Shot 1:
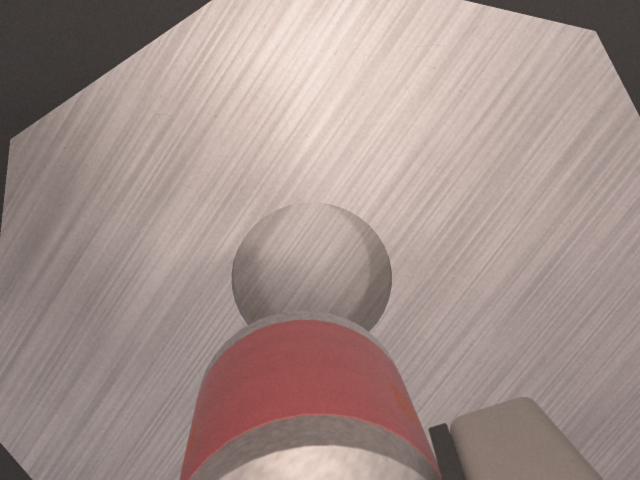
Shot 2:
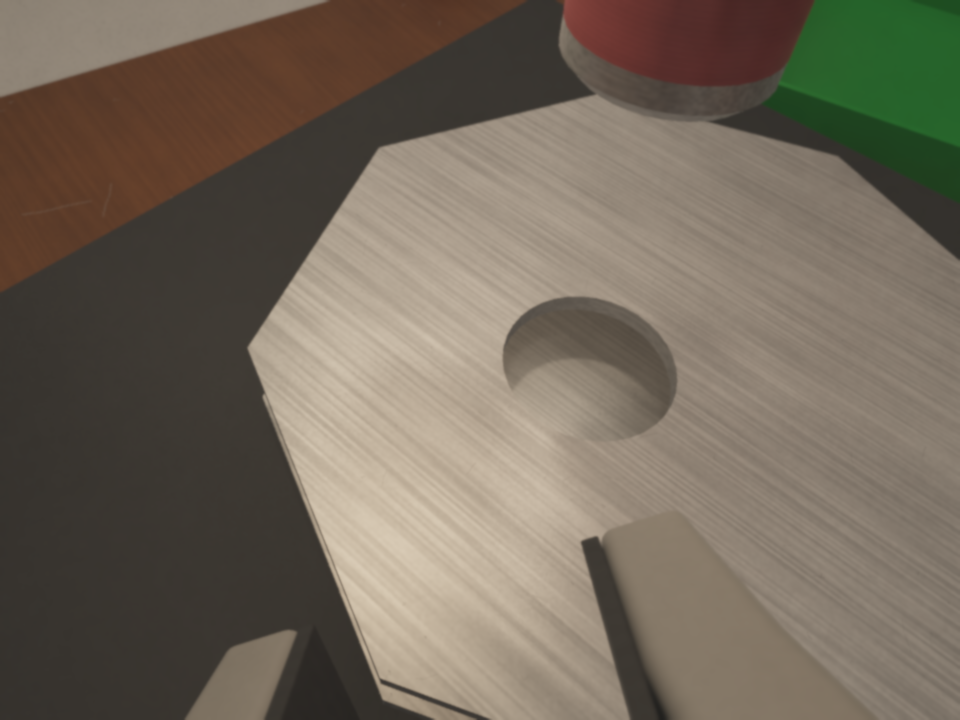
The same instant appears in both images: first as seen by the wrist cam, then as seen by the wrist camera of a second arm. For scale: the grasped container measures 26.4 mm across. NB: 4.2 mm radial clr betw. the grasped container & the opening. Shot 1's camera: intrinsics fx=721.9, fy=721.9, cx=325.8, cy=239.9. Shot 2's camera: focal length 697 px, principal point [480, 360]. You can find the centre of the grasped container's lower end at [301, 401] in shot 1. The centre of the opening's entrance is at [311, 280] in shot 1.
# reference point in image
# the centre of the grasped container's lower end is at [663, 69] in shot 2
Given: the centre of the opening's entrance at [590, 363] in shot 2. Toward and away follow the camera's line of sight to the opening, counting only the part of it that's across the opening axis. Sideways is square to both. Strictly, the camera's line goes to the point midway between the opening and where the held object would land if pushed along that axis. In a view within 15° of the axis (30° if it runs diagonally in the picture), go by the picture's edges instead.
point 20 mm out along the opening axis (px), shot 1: [312, 314]
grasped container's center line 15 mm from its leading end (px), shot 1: [307, 463]
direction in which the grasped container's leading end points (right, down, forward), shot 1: [-0.08, -0.24, 0.97]
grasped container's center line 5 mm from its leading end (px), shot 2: [675, 28]
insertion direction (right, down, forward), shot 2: [-0.09, 0.58, 0.81]
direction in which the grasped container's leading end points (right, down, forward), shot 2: [-0.07, 0.62, 0.78]
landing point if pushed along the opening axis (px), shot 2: [565, 366]
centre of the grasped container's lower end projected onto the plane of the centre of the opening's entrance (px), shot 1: [304, 259]
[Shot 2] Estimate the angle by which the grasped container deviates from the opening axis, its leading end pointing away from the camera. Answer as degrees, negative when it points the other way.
-3
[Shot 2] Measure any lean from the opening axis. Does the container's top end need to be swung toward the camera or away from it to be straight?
The top end needs to be swung toward the camera.
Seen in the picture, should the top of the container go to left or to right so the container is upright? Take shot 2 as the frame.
right
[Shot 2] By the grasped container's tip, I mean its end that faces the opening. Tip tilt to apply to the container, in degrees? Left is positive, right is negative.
+2°
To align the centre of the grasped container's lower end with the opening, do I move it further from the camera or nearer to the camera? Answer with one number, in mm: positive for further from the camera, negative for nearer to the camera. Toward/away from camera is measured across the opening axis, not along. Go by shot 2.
3
